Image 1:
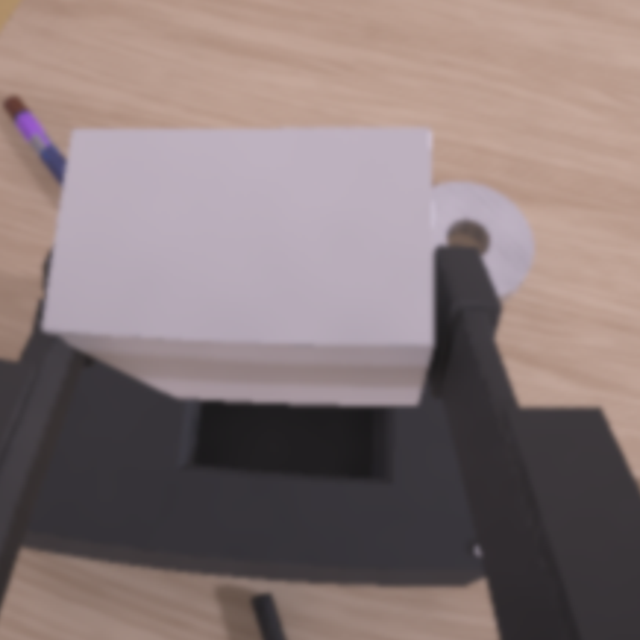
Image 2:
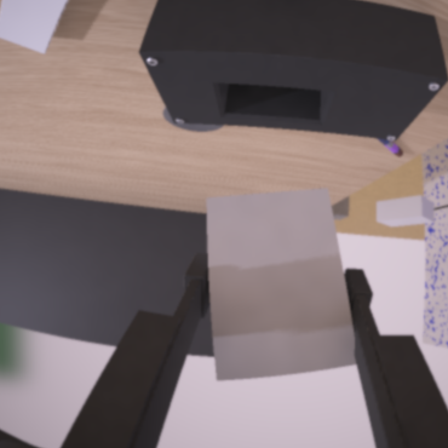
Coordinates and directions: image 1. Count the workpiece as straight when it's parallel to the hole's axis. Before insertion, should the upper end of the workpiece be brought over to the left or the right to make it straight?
right
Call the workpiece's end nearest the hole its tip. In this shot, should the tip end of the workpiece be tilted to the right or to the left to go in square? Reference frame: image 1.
It should be tilted to the left.
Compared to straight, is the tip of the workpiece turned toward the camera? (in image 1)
No
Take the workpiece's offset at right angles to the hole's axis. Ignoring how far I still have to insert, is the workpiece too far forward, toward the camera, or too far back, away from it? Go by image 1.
It's too far back.
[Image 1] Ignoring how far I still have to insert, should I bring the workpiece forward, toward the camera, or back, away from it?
I should bring it forward.
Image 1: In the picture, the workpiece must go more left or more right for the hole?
More right
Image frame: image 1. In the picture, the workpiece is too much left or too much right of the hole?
Too much left
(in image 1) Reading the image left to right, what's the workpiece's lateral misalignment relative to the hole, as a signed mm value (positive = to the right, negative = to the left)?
-1.6 mm
